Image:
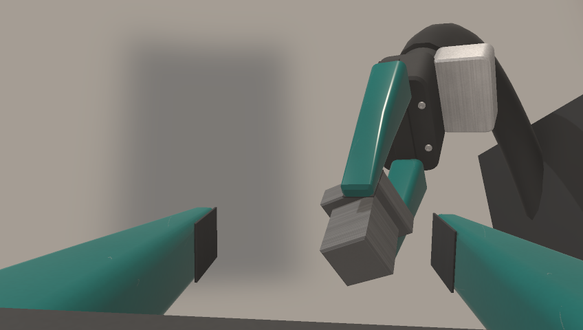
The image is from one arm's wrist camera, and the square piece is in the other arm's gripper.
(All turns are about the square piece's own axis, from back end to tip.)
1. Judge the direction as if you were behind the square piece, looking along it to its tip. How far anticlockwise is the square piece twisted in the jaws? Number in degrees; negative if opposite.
-19
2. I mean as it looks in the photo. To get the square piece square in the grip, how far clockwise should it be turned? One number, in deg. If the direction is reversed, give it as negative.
19
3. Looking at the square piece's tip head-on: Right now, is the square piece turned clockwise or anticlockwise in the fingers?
Anticlockwise
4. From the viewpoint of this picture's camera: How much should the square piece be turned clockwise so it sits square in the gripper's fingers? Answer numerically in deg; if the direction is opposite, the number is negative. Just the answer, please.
19
